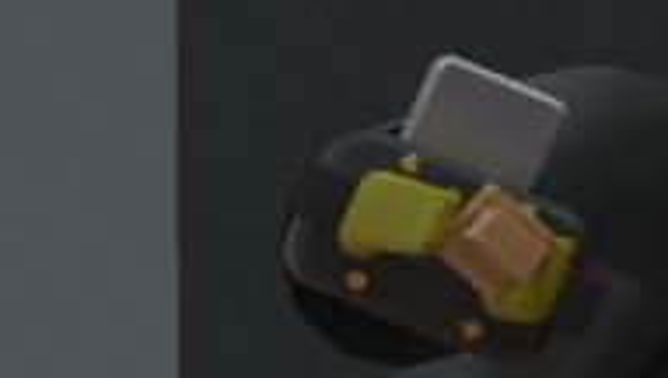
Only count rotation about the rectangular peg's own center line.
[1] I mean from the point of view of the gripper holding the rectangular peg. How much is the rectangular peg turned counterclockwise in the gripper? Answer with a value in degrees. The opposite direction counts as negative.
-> +18

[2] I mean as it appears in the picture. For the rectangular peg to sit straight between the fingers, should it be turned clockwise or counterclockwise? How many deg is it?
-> counterclockwise, 18 degrees

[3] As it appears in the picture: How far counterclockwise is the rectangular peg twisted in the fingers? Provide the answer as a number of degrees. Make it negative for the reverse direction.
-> -18

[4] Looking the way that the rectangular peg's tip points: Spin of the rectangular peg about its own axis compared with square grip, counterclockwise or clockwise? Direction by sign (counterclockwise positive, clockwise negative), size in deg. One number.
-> +18
